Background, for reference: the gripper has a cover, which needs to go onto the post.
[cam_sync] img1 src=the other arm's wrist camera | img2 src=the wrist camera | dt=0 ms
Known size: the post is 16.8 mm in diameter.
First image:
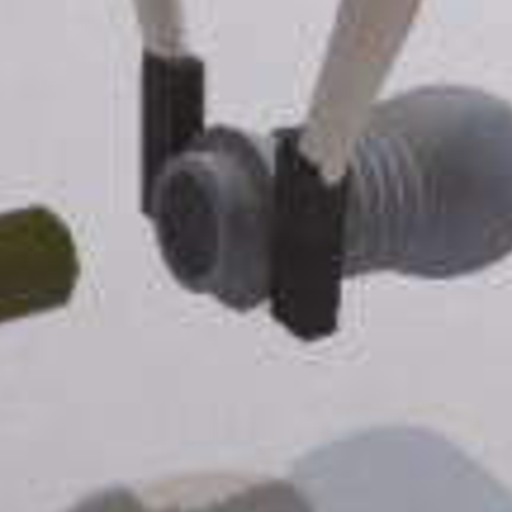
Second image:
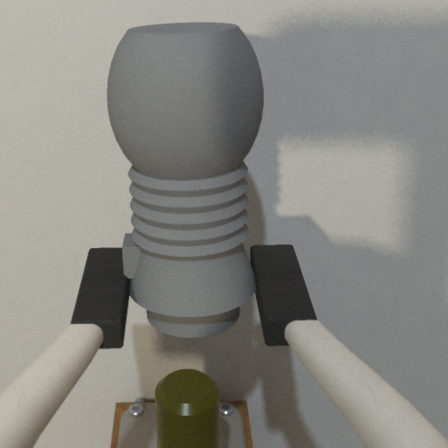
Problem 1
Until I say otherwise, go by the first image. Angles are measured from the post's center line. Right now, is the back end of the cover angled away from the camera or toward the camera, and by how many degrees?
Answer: Away from the camera, 4 degrees
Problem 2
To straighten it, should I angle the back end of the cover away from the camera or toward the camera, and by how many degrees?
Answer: Toward the camera, 4 degrees
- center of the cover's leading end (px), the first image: (187, 225)
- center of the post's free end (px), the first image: (60, 252)
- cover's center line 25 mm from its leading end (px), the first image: (310, 204)
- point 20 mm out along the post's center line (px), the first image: (170, 224)
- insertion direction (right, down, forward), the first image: [-0.82, 0.21, -0.52]
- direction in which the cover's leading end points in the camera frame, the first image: [-0.80, 0.14, -0.58]
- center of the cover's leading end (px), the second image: (193, 313)
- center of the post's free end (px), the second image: (187, 385)
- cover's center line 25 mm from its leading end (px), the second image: (189, 218)
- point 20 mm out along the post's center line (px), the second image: (185, 320)
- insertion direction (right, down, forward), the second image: [0.02, 0.94, 0.33]
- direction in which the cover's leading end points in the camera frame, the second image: [0.04, 0.97, 0.25]
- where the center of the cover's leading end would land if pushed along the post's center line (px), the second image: (194, 385)
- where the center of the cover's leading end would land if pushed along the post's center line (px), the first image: (66, 256)
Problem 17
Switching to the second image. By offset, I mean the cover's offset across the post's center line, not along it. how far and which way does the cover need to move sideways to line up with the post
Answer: 1.9 mm left
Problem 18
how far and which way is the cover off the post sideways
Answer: 1.9 mm right
